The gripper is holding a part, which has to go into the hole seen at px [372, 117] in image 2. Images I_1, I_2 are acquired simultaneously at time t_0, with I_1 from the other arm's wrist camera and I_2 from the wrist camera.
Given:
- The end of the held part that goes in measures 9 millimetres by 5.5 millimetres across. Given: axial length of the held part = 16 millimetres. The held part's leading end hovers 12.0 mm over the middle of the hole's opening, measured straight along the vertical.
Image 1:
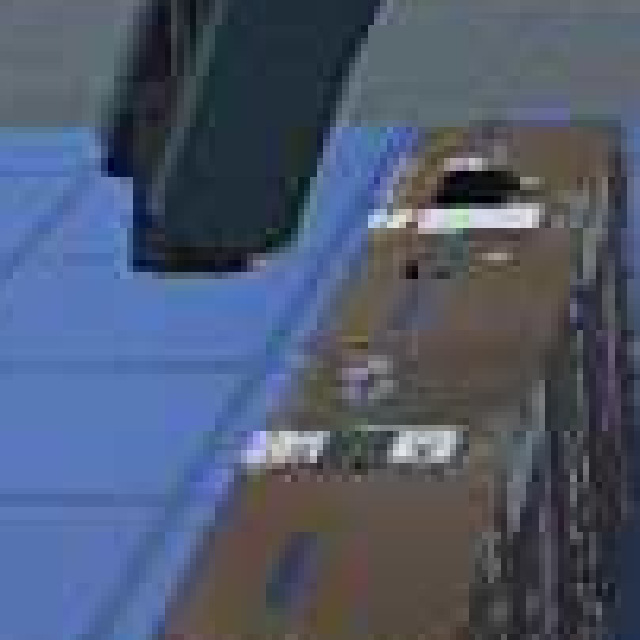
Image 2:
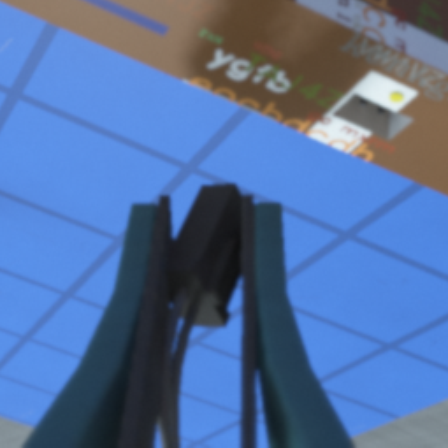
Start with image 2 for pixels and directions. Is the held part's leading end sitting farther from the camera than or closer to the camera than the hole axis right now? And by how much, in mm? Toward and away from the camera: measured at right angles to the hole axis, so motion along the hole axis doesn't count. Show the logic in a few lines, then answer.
Image 2: tip at [231, 205], hole at [372, 117]
Image 1: tip at [190, 272], hole at [354, 451]
Let g be the gap along the axis, d the offset away from image 2's camera, and s the offset to the right in image 2
s ≈ -18.1 mm
In image 2 it looks 13.5 mm out along the axis: 0.79 g + 0.61 d + 0.06 s = 13.5
In image 1 it looks -12.8 mm across the axis (right is positive): -0.96 d + 0.27 s = -12.8
Solving: g = 12.1 mm, d = 8.2 mm
Answer: 8.2 mm farther
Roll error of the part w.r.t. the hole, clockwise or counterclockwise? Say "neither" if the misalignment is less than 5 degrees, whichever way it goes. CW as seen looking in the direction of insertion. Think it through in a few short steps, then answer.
Across its tip, its midline runs from [215, 206] to [248, 205]
Matched to the hole, that would run from [222, 215] to [240, 196]
So it's rolled about 37° clockwise
Answer: clockwise
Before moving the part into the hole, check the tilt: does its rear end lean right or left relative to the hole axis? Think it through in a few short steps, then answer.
Tip at [231, 205]
10 mm back along its center line: [206, 261]
If it were straight, that would be at [220, 271]
The difference has a component of 14.3 px left
At about 7.59 px/mm, that's 14.3 / 7.59 = 1.9 mm
Its rear end leans asin(1.9 / 10) = 11° that way, so its tip points right
Answer: left
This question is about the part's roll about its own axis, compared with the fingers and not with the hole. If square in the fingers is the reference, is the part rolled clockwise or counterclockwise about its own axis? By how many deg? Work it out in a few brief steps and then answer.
Across its tip, its midline runs from [215, 206] to [248, 205]
Square in the fingers, that would run from [213, 201] to [250, 210]
So it's rolled about 22° counterclockwise
Answer: 22 degrees counterclockwise
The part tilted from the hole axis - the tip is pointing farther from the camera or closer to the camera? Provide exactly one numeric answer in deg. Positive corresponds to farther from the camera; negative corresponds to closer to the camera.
+10
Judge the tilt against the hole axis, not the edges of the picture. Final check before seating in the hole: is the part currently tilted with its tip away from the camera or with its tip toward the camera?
It is tilted with its tip 10° away from the camera.
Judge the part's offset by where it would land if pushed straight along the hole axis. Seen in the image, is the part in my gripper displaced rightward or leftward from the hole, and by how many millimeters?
Leftward, 18.1 mm
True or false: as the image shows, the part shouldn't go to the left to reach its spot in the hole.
True
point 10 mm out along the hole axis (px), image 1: [344, 338]
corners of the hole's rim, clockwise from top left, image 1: [328, 432], [399, 430], [382, 472], [309, 473]
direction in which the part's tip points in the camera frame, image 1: [-0.02, 1.00, -0.07]
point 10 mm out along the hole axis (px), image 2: [369, 177]
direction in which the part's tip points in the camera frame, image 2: [0.34, -0.55, 0.76]
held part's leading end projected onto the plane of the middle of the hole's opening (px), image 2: [243, 136]
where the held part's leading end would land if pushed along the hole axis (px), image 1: [204, 403]
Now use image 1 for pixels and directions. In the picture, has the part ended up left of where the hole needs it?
Yes
